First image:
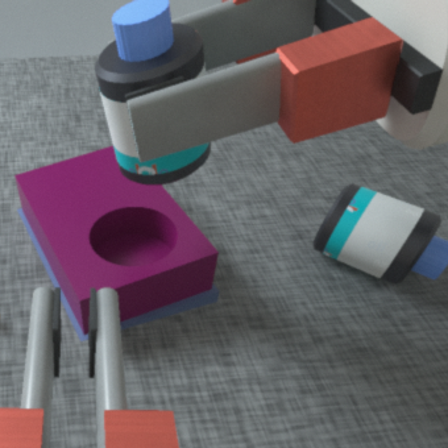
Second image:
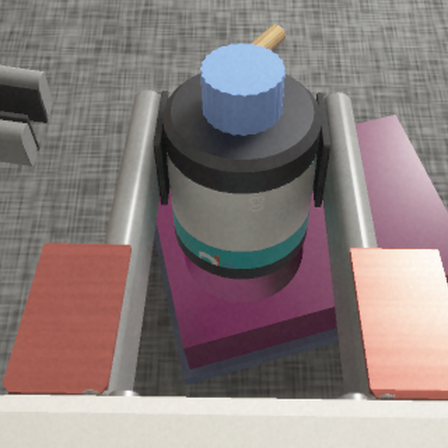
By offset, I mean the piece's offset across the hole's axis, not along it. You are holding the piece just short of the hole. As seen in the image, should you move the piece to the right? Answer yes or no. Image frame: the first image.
No

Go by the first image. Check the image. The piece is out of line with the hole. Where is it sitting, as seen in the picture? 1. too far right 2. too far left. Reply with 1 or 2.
1

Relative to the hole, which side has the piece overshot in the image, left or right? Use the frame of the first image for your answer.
Right

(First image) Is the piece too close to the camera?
No.

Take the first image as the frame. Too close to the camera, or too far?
Too far.

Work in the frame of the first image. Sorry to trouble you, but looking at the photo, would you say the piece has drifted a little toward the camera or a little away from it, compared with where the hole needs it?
away

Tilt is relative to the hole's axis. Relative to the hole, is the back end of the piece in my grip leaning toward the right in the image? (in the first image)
No
